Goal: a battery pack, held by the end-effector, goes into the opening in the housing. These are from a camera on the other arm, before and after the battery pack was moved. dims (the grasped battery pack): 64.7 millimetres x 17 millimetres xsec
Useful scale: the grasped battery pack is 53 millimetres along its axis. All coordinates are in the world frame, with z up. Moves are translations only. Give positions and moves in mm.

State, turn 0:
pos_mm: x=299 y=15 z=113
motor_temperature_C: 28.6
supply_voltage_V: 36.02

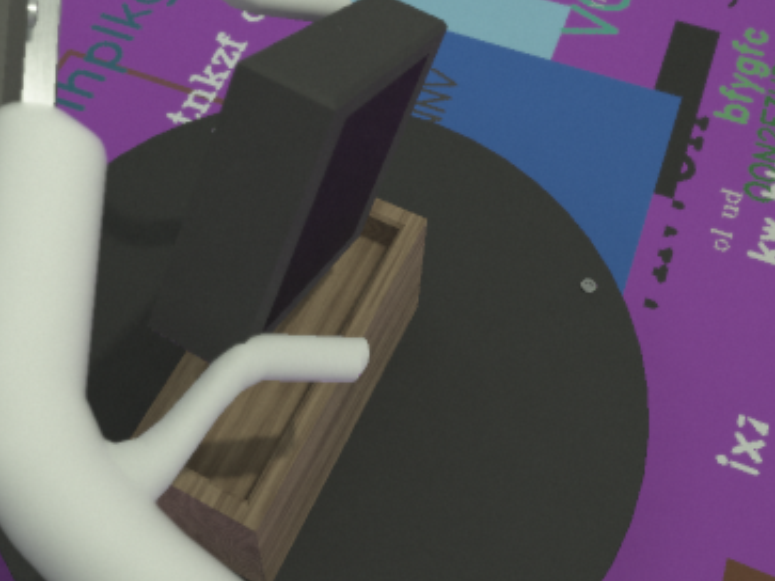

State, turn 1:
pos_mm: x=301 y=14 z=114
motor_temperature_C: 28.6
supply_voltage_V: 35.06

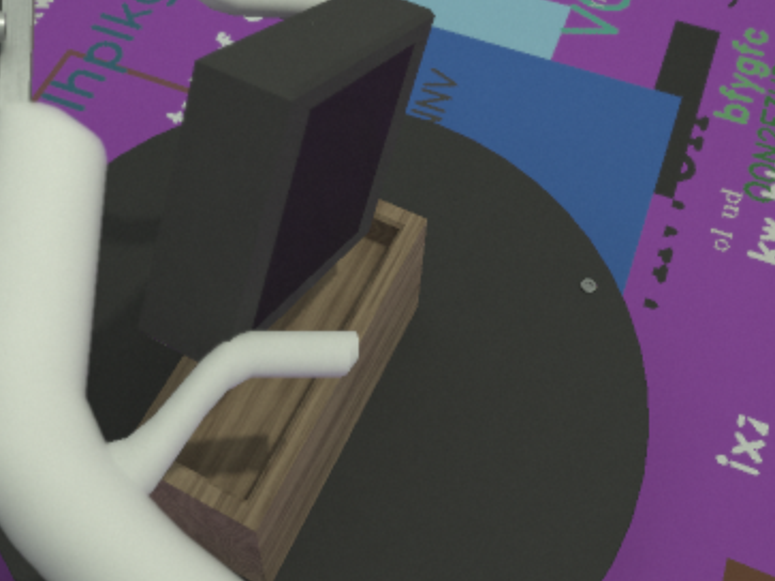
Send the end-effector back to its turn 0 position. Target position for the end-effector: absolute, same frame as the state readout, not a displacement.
x=299 y=15 z=113
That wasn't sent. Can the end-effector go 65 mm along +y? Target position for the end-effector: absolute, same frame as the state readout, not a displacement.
x=301 y=79 z=114
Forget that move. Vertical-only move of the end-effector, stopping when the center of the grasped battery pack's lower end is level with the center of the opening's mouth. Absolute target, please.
x=301 y=14 z=88
